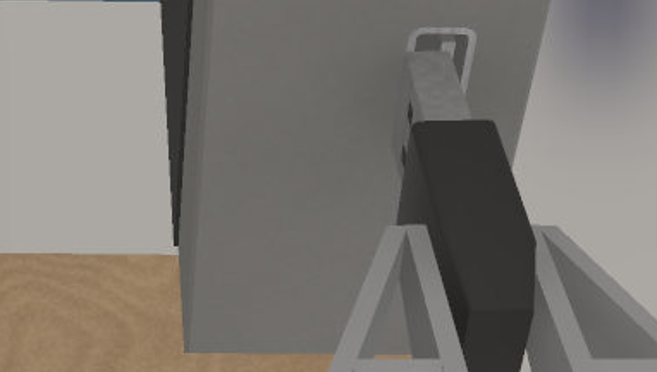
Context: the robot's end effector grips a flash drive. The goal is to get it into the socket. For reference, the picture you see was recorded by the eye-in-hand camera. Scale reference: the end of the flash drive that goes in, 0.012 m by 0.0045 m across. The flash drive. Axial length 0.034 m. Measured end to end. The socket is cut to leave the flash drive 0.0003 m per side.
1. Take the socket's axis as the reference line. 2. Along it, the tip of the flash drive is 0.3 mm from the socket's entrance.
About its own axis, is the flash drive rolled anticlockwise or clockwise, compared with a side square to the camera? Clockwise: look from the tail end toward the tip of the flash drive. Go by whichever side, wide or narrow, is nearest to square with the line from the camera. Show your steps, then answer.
Across its tip, its midline runs from [397, 99] to [442, 98]
Square to the camera, that would run from [397, 105] to [441, 92]
So it's rolled about 19° clockwise
Answer: clockwise
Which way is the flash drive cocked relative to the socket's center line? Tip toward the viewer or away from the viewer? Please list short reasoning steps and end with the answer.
If it were straight, the flash drive would be seen about 38° from end-on
It's seen about 39° from end-on
Its tail end leans 39 - 38 = 1° away from the viewer, so its tip points toward the viewer
Answer: toward
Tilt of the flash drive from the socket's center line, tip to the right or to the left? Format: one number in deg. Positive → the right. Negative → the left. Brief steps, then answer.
Tip at [419, 99]
30 mm back along its center line: [483, 315]
If it were straight, that would be at [476, 310]
The difference has a component of 5.3 px to the right
At about 12.08 px/mm, that's 5.3 / 12.08 = 0.4 mm
Its tail end leans asin(0.4 / 30) = 1° that way, so its tip points to the left
Answer: -1
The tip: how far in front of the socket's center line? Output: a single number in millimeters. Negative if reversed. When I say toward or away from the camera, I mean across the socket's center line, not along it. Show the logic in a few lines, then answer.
Tip at [419, 99], socket at [433, 87]
Gap along the axis ≈ 0.3 mm
Pushed straight in, it lands at [419, 97]
Its miss has a component of 6.0 px away from the viewer
Scale that way ≈ 8.04 px/mm
Offset = 6.0 / 8.04 = 0.7 mm
Answer: -0.7
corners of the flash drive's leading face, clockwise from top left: [404, 50], [450, 49], [434, 145], [390, 146]
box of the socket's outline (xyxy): [399, 33, 470, 138]
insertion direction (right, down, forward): [-0.02, -0.63, 0.78]
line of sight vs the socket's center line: 37°
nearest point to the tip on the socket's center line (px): [434, 88]
